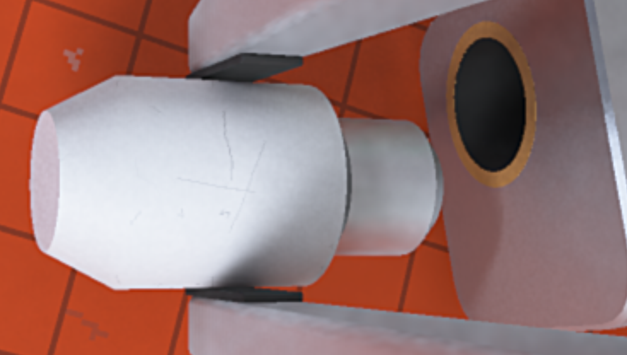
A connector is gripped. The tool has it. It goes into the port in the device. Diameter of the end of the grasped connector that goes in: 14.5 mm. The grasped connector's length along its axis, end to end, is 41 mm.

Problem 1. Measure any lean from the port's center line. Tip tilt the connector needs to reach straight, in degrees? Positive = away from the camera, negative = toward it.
-3°
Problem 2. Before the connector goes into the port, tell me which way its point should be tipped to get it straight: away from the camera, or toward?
Toward
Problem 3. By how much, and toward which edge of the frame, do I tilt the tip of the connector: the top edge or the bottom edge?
7° toward the top edge
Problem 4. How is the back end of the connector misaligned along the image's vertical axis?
Tilted up
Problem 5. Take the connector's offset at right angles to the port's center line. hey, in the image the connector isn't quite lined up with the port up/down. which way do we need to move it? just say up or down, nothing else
up
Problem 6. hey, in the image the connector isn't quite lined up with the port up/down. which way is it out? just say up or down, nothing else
down
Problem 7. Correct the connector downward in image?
No
